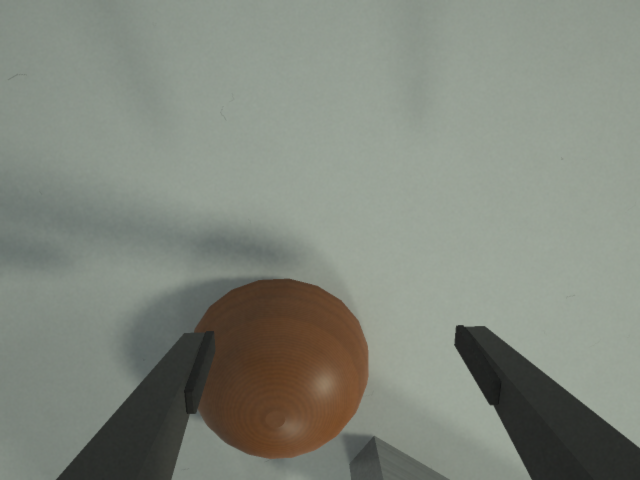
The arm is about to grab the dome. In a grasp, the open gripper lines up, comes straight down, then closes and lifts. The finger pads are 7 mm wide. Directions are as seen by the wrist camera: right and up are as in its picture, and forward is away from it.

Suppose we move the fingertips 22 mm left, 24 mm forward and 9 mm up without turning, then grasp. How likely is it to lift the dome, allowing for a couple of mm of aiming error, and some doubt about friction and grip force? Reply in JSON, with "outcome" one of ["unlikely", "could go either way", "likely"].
{"outcome": "unlikely"}
